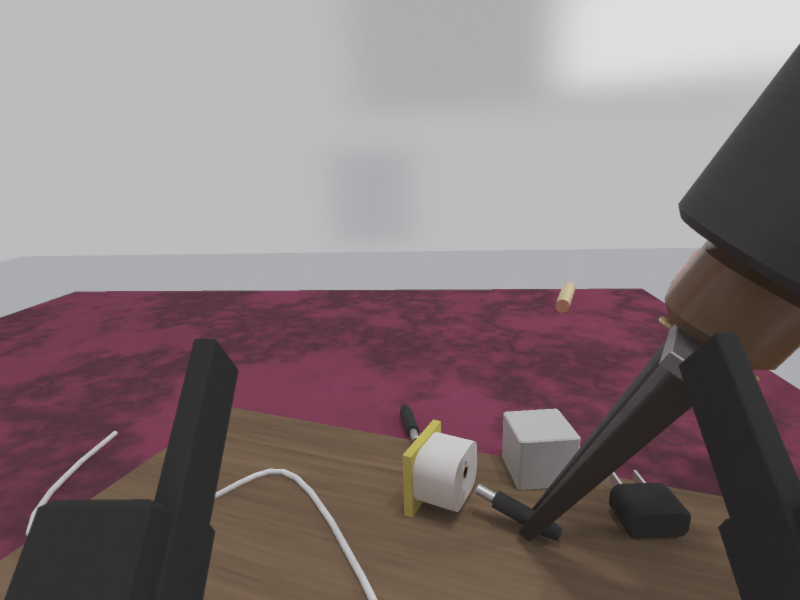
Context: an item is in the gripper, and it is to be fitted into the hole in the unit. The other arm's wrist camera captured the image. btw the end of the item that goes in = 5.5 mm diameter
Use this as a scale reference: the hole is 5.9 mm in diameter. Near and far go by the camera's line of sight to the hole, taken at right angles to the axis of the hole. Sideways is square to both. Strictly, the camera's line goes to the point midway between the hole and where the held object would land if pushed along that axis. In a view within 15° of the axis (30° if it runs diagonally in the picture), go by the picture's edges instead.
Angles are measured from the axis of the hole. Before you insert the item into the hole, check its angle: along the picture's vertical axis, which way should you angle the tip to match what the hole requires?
Down
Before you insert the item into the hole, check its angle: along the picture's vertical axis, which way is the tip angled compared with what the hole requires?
Up
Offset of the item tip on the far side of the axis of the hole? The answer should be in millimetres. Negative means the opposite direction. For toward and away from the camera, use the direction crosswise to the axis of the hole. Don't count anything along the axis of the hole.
+4.8
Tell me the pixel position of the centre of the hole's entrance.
[465, 472]
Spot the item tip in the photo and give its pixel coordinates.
[476, 488]
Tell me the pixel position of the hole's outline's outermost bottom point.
[464, 478]
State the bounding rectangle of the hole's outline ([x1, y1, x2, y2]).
[463, 466, 467, 478]
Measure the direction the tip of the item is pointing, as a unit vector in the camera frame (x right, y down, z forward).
[-0.83, -0.33, 0.46]
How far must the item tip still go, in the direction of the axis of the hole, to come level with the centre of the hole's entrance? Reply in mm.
6.1 mm
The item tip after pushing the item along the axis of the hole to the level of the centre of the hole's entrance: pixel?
[465, 485]
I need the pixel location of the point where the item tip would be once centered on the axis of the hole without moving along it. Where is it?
[476, 475]
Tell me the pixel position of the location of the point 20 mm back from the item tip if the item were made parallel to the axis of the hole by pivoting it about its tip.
[514, 499]
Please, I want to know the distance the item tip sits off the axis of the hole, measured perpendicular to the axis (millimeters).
7.8
